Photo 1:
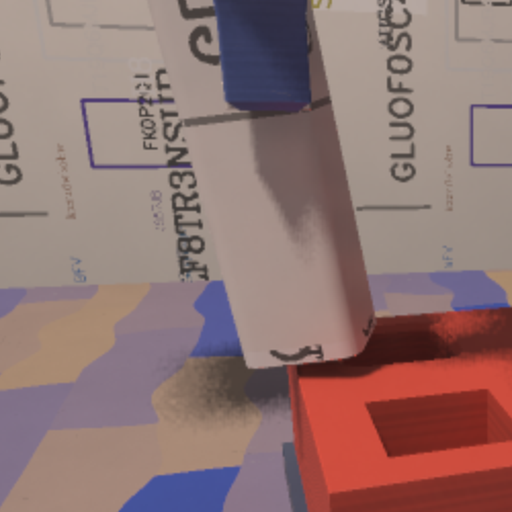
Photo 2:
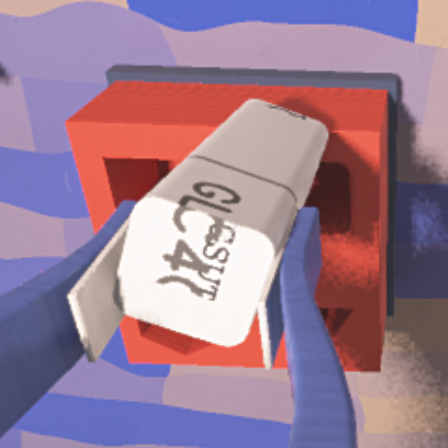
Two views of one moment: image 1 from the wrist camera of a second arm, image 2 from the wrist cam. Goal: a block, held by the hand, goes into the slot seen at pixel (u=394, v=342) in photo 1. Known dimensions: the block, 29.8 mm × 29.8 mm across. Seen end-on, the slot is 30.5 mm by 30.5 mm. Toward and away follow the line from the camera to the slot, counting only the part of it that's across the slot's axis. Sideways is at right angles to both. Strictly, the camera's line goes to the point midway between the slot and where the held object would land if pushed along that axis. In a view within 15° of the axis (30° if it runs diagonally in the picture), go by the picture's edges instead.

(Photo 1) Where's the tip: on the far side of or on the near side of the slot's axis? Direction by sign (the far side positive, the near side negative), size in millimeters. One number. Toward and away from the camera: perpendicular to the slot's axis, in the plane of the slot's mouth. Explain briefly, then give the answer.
Photo 1: tip at (314,343), slot at (394,342)
Photo 2: tip at (276,150), slot at (307,201)
Let g be the gap along the axis, d the offset away from photo 1's camera, and s the offset to the right in photo 1
s ≈ -21.2 mm
In photo 1 it looks 0.6 mm out along the axis: 0.95 g + 0.32 d + 0.01 s = 0.6
In photo 2 it looks -15.3 mm across the axis (right is positive): 0.98 d + 0.2 s = -15.3
Solving: g = 4.7 mm, d = -11.3 mm
So: -11.3
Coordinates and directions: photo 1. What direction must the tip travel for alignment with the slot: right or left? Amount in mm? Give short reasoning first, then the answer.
Tip at (314,343), slot at (394,342)
Gap along the axis ≈ 4.8 mm
Pushed straight in, it lands at (316,360)
Its miss has a component of 79.0 px left
Scale that way ≈ 3.72 px/mm
Offset = 79.0 / 3.72 = 21.2 mm
So: 21.2 mm right
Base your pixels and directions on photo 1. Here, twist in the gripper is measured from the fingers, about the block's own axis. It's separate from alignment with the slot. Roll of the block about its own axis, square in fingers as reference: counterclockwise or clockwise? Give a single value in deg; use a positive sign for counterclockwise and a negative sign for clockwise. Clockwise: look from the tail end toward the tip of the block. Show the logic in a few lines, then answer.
Across its tip, its midline runs from (259,349) to (370,336)
Square in the fingers, that would run from (256,356) to (370,330)
So it's rolled about 19° clockwise
So: -19
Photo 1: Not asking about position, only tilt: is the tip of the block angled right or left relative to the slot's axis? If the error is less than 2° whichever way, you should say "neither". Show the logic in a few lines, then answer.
Tip at (314,343)
50 mm back along its center line: (269,151)
If it were straight, that would be at (300,149)
The difference has a component of 31.5 px left
At about 4.3 px/mm, that's 31.5 / 4.3 = 7.3 mm
Its tail end leans asin(7.3 / 50) = 8° that way, so its tip points right
So: Right
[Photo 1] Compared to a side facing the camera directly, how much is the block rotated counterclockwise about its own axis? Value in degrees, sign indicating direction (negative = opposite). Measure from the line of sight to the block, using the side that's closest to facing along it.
-17
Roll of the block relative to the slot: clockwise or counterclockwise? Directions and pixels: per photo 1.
Clockwise
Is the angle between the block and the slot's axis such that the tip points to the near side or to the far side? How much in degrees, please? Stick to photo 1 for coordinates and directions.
0°
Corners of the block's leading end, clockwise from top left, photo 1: (275,330), (379,318), (360,357), (241,371)
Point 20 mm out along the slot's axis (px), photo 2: (297,232)
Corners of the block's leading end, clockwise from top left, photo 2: (245,94), (332,125), (305,203), (222,174)
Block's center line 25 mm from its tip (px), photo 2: (259,176)
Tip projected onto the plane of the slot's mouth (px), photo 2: (279,144)
